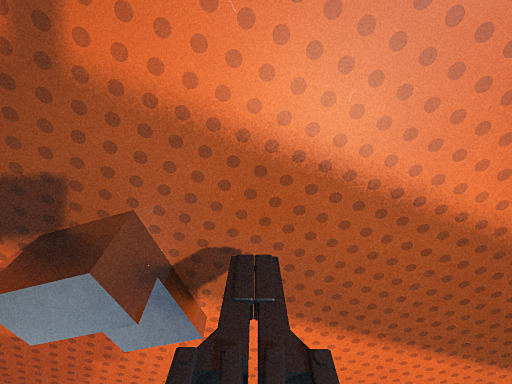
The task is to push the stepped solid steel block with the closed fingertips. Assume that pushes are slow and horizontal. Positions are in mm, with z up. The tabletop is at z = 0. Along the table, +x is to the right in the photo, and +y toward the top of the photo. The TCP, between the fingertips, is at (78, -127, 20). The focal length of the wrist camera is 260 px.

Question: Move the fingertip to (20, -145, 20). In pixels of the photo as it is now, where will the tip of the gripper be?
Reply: (142, 288)

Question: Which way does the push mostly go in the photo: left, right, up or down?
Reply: left

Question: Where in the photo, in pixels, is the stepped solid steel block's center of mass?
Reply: (110, 290)

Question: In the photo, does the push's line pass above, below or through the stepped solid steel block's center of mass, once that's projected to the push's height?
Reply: Through it

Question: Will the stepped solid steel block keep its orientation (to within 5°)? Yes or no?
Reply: Yes

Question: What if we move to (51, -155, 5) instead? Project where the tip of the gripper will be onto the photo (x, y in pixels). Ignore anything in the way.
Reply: (208, 279)

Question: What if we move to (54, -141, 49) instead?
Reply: (195, 343)

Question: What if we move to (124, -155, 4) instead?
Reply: (332, 278)

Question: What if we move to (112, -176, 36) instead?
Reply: (318, 353)

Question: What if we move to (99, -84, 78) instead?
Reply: (352, 332)

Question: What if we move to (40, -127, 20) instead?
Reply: (175, 264)
